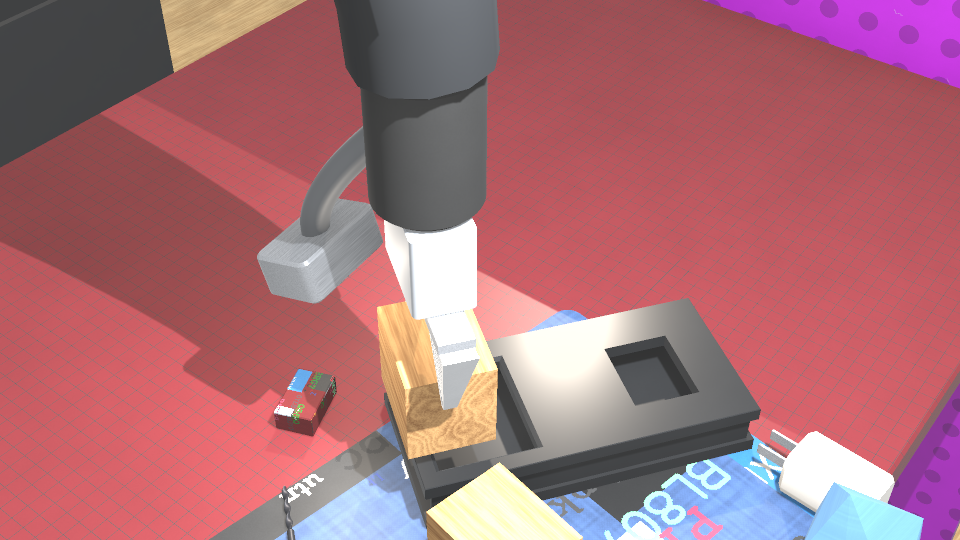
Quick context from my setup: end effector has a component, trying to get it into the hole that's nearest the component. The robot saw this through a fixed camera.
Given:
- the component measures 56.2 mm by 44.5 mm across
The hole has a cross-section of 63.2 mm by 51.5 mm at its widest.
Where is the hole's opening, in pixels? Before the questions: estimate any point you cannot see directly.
[470, 410]
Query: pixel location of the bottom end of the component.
[437, 407]
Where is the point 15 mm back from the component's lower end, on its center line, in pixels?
[436, 387]
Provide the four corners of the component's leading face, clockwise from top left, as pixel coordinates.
[381, 377], [463, 359], [495, 439], [408, 459]
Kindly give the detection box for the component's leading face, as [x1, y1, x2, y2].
[381, 359, 495, 459]
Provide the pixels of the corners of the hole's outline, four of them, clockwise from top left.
[407, 378], [499, 358], [538, 444], [439, 468]
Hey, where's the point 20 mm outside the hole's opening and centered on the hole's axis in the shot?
[470, 384]
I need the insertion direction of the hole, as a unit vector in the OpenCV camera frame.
[0.00, 0.75, 0.66]
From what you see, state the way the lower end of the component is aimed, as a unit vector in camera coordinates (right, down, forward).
[-0.01, 0.74, 0.68]
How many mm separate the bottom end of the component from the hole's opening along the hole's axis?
9.2 mm
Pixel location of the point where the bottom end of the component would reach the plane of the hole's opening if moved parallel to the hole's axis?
[437, 419]
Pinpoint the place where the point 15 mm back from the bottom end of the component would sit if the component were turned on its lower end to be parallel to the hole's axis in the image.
[436, 387]
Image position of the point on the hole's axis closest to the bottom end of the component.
[470, 398]
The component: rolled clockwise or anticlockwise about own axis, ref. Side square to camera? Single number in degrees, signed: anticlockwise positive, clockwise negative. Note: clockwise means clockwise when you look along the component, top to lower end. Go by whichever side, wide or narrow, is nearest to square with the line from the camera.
14
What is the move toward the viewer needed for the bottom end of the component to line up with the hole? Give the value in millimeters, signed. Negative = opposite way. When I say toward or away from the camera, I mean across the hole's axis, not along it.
-5.5
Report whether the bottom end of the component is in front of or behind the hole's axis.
In front
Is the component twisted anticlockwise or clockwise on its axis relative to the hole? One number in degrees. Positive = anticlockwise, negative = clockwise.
0
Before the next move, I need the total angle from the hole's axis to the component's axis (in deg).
1
